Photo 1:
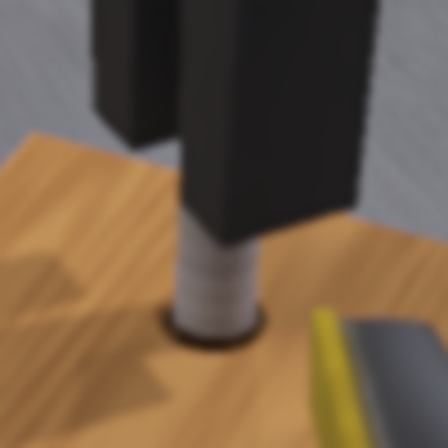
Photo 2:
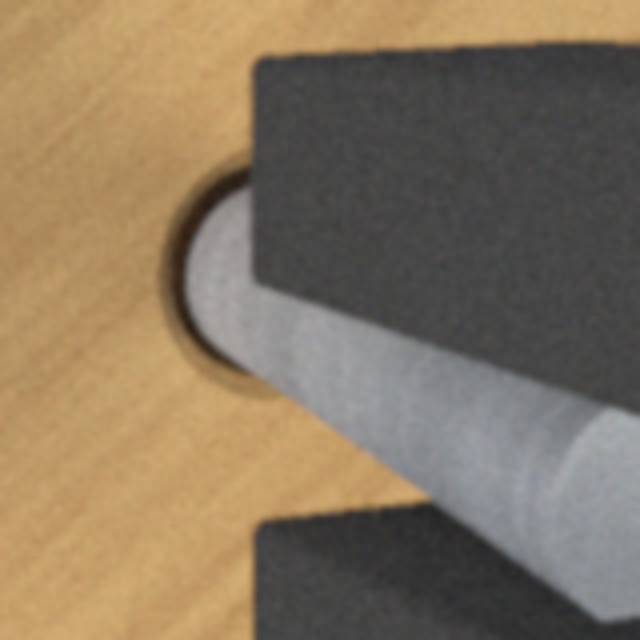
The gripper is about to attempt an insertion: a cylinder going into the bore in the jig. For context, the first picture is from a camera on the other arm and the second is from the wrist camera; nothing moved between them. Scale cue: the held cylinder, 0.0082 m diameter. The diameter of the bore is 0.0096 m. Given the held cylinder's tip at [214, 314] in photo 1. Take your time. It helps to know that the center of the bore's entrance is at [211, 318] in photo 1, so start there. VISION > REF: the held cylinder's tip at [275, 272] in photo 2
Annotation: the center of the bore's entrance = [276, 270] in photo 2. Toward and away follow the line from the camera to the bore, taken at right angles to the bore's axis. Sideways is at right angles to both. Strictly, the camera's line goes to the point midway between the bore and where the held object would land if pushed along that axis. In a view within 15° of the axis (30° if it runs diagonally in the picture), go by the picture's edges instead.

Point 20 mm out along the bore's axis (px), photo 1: [218, 155]
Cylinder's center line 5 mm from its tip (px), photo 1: [216, 271]
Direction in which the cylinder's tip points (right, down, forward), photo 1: [0.02, 0.89, 0.46]
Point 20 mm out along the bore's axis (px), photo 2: [479, 340]
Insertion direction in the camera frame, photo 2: [-0.43, 0.05, 0.90]
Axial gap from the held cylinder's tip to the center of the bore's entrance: 0.05 cm
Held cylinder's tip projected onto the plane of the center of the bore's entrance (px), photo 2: [270, 271]
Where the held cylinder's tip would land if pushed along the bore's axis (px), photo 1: [214, 318]
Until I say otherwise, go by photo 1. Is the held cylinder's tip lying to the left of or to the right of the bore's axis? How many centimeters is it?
0.03 cm right
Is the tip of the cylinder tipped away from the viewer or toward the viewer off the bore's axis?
Toward
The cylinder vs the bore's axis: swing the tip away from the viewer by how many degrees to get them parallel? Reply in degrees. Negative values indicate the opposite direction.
+5
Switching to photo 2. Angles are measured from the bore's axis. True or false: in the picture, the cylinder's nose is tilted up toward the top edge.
True
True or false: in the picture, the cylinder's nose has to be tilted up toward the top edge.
False
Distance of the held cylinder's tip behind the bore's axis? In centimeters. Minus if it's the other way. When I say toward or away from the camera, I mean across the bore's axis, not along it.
-0.03
